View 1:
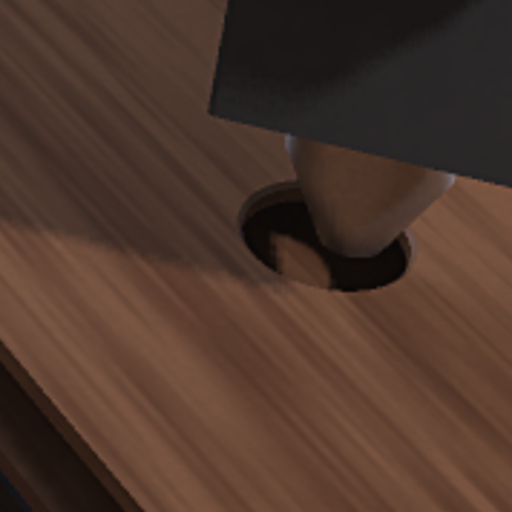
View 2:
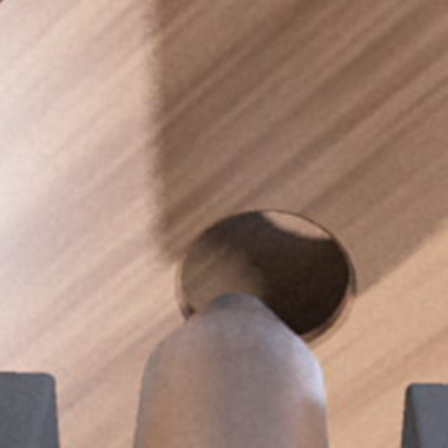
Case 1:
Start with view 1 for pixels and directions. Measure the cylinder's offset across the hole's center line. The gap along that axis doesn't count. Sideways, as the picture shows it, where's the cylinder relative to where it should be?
Too far right
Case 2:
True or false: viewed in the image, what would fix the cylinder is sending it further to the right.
False
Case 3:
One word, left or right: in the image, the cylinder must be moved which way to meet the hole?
left
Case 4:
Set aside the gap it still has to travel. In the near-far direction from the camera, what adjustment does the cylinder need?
Move it farther from the camera.
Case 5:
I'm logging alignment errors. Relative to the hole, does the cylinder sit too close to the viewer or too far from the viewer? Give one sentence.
It sits too close to the viewer.
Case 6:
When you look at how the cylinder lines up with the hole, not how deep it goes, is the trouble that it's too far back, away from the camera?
No
